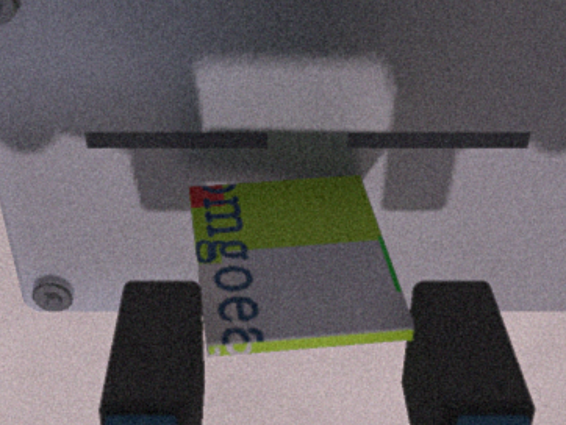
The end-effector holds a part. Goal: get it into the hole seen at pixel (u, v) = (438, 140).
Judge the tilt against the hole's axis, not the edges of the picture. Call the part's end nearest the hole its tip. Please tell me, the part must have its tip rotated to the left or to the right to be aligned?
To the right.
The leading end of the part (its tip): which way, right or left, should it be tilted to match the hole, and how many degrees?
Right, 7°
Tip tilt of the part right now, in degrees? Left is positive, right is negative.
+7°
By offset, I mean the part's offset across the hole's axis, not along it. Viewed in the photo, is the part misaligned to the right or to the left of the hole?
Left
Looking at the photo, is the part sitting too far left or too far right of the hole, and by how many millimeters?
Too far left, 23 mm
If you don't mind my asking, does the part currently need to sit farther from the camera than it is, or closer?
closer
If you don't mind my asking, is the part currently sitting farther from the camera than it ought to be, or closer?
farther
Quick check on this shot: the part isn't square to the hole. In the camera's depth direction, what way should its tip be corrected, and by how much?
Toward the camera, 2°
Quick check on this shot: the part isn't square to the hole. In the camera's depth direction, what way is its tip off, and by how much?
Away from the camera, 2°
